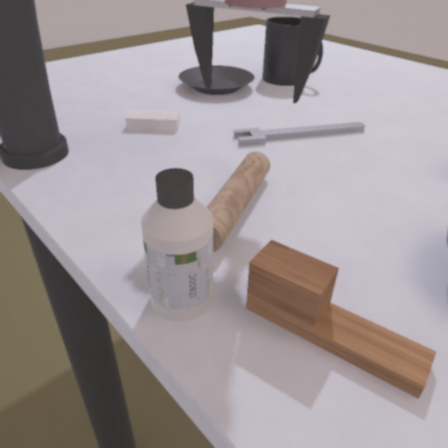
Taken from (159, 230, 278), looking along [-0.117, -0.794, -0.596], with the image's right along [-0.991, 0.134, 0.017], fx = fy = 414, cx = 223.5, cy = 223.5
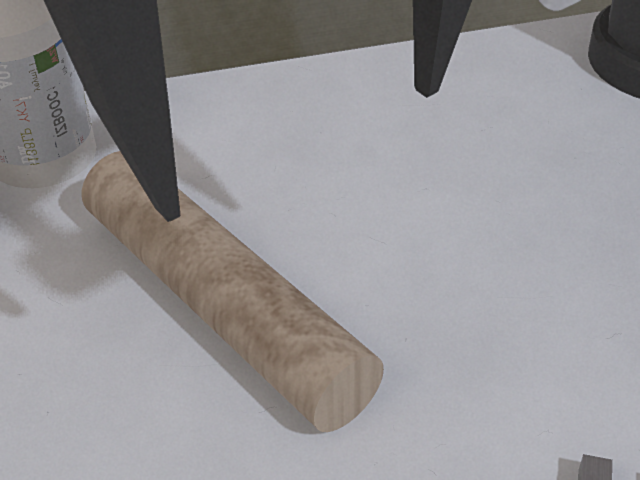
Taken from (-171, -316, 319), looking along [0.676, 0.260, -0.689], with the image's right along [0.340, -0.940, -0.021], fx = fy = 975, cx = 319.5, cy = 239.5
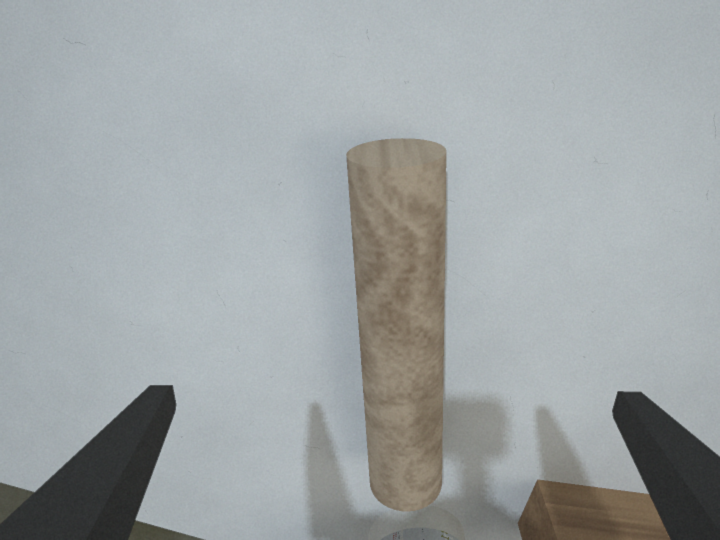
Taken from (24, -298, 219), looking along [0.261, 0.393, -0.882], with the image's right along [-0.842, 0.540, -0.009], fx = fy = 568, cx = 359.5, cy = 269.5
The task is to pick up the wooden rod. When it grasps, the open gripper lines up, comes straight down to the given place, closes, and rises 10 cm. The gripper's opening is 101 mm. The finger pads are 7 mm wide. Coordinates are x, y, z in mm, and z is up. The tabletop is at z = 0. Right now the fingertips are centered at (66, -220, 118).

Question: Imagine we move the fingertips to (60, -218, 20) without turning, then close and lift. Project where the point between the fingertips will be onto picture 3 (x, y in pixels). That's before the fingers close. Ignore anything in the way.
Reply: (399, 222)

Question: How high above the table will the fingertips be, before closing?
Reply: 20 mm

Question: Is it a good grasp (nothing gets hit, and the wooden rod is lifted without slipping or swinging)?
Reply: Yes.

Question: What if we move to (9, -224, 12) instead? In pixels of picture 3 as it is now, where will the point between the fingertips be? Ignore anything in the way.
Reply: (509, 133)

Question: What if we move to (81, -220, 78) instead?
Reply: (344, 329)

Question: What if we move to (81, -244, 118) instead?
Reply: (280, 356)

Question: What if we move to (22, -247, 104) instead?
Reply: (502, 186)
